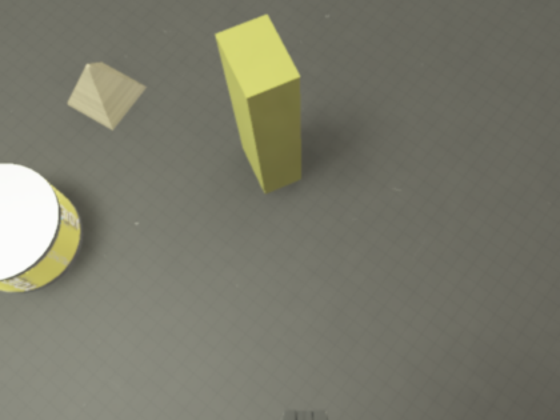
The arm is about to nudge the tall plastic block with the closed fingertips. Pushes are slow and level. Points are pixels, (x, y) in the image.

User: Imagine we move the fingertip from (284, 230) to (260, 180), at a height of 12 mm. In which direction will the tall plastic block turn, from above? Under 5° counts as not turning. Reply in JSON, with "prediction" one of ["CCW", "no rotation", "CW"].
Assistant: {"prediction": "CW"}
